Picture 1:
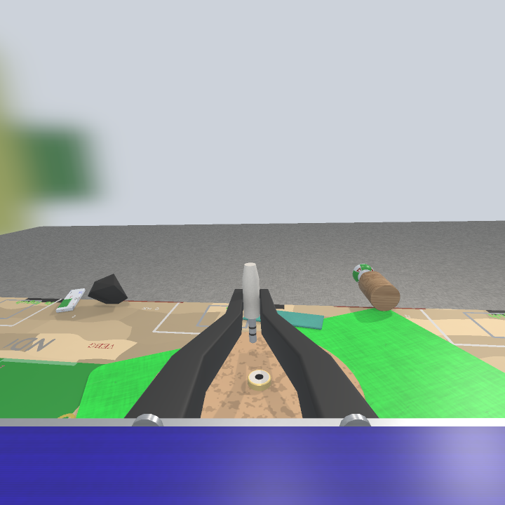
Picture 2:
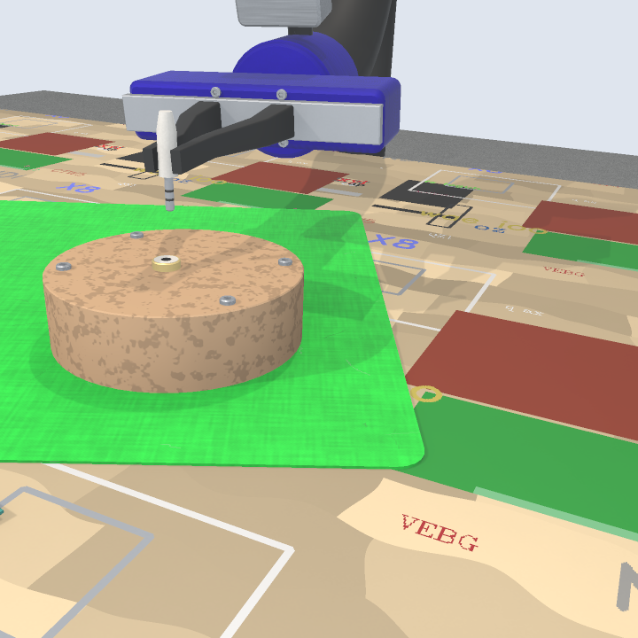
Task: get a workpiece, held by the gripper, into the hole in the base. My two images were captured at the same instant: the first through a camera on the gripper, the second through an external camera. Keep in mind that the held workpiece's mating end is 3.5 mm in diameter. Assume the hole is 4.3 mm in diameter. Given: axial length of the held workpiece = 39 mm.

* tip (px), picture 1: (253, 341)
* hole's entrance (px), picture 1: (259, 376)
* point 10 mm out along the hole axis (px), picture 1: (258, 359)
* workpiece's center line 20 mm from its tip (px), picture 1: (251, 303)
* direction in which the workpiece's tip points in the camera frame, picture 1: [0.04, 0.96, 0.29]
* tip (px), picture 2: (170, 210)
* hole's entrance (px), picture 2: (166, 259)
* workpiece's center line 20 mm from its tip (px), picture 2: (167, 160)
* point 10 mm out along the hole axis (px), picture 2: (165, 235)
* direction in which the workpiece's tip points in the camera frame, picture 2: [-0.04, 0.91, 0.40]
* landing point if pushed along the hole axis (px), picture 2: (172, 259)
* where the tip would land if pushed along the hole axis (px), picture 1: (254, 378)
